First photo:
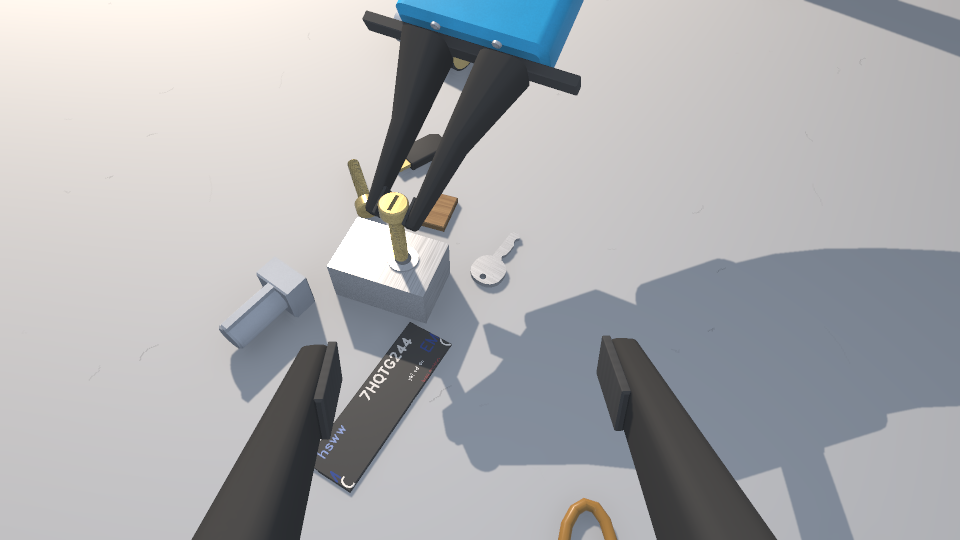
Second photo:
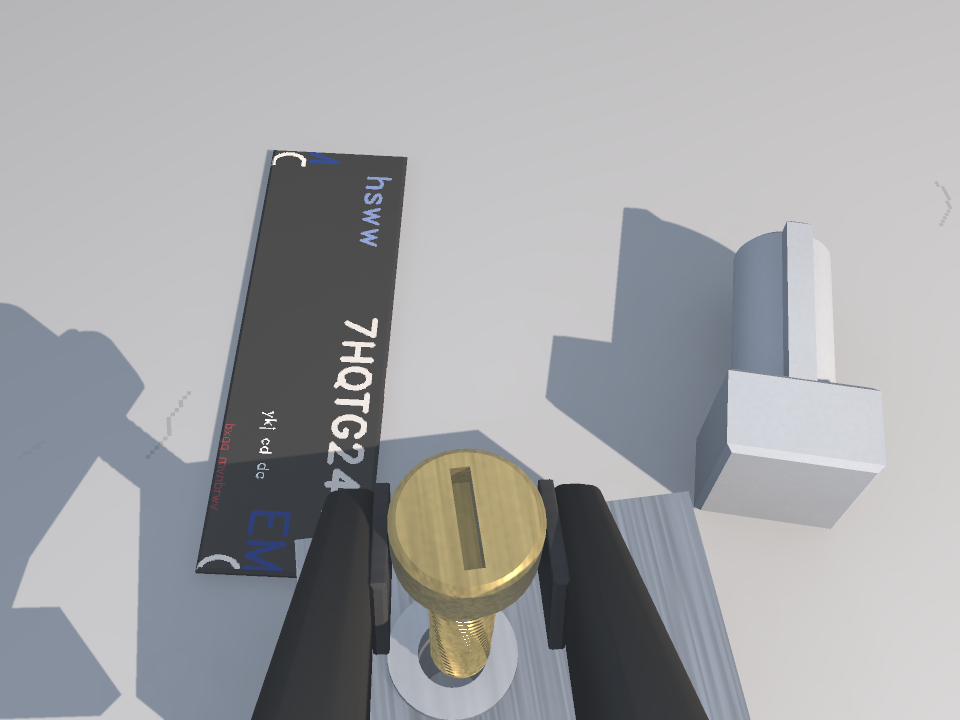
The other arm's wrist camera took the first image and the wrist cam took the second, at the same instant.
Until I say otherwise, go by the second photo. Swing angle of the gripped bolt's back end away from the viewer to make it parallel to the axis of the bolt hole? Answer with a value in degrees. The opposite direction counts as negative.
+0.1

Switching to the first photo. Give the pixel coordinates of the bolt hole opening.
(403, 258)

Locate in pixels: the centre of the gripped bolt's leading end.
(401, 256)

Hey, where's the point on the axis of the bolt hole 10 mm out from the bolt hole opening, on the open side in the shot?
(401, 247)

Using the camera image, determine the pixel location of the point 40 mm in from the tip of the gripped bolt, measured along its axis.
(394, 208)

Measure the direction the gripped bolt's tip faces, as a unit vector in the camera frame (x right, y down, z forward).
[-0.02, 0.57, 0.82]

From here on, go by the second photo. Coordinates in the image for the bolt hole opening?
(452, 652)

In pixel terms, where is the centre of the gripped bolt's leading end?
(460, 649)

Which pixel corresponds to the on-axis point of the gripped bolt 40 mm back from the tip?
(466, 533)

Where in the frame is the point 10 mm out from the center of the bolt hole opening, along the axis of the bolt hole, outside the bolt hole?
(453, 629)

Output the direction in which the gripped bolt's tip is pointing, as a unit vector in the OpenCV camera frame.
[-0.03, 0.52, 0.85]

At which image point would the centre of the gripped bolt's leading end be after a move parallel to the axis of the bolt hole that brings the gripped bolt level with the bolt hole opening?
(460, 651)

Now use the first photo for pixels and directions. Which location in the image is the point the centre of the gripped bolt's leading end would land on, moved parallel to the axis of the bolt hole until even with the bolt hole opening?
(401, 257)
